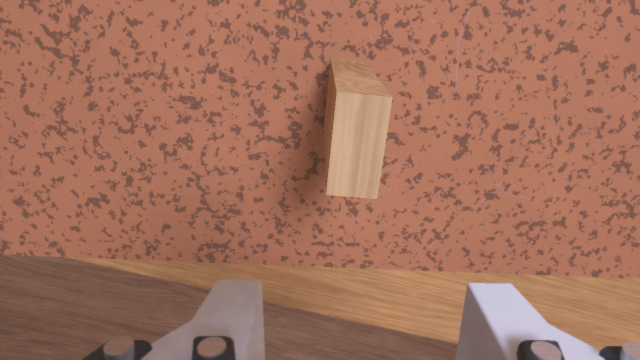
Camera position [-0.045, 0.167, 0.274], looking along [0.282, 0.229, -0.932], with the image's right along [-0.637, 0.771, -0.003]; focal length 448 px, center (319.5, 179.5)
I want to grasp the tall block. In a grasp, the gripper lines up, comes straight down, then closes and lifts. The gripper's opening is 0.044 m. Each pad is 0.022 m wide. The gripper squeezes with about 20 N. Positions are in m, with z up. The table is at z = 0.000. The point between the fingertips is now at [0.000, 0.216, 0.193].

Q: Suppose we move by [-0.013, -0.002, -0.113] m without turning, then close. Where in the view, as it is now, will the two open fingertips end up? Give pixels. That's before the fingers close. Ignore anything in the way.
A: [307, 135] and [405, 136]

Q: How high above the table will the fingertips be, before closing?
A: 0.080 m

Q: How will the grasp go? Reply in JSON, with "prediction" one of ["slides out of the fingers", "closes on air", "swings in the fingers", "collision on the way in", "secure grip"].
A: {"prediction": "secure grip"}
